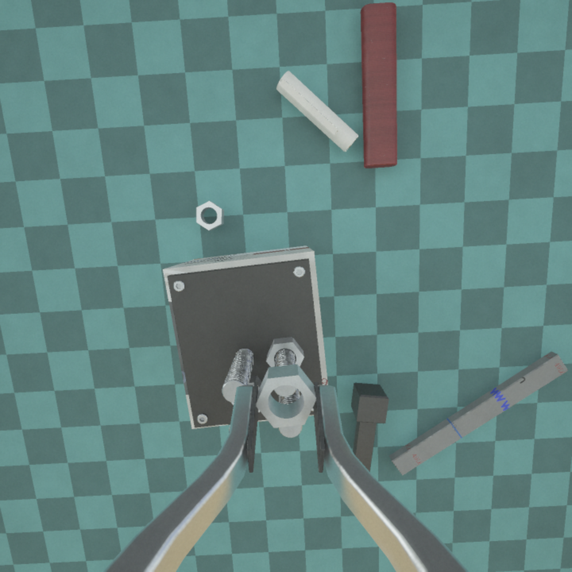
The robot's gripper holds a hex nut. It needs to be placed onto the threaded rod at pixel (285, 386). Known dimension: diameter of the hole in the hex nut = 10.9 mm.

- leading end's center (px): (286, 388)
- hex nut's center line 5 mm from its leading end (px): (286, 396)
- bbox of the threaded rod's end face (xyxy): [273, 374, 297, 397]
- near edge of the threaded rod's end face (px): (285, 374)
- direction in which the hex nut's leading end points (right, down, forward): [0.00, -0.17, 0.99]
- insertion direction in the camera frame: [0.00, -0.17, 0.99]
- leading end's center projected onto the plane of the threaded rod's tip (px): (285, 360)
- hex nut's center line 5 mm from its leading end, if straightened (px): (286, 396)
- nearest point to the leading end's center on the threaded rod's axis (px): (285, 419)
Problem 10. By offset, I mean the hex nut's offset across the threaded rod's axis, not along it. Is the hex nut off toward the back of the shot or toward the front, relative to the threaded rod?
Toward the front
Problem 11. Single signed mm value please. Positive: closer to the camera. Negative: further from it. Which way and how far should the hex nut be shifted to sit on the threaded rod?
-10.8
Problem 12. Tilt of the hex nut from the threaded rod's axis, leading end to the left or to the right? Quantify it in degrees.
0°
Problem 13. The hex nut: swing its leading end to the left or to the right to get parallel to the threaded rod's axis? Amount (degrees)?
0°
